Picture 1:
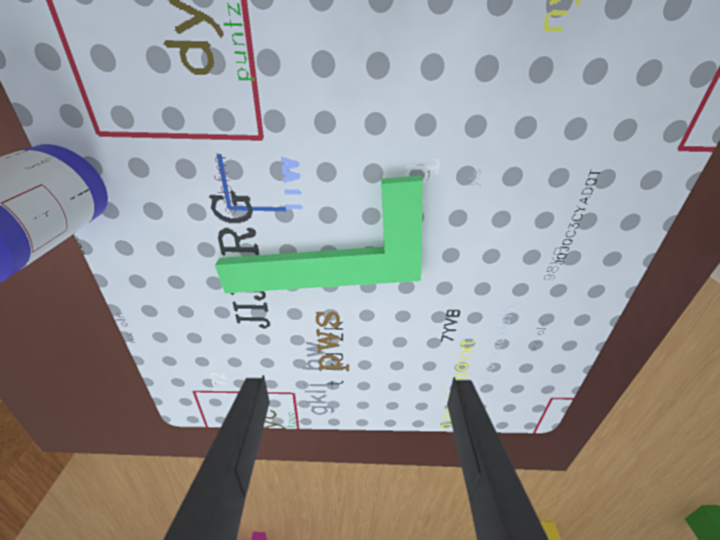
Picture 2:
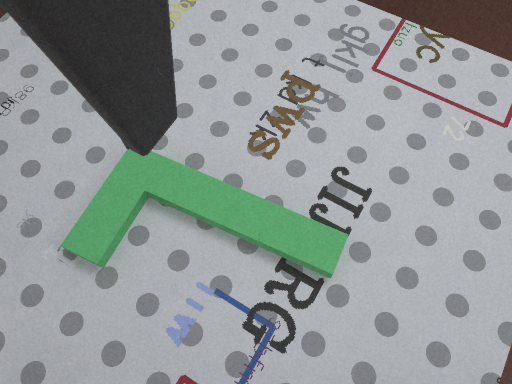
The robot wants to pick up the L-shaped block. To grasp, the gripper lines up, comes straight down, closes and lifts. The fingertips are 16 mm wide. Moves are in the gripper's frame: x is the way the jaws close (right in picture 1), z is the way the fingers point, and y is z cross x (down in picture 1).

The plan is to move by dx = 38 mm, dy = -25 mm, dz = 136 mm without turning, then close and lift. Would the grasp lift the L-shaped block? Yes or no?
Yes

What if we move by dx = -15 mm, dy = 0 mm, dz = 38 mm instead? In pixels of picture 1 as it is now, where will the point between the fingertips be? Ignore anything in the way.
(328, 322)

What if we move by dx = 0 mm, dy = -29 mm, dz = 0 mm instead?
(359, 333)

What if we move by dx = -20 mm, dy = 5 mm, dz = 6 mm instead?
(309, 385)

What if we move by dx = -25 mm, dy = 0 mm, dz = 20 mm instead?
(300, 350)
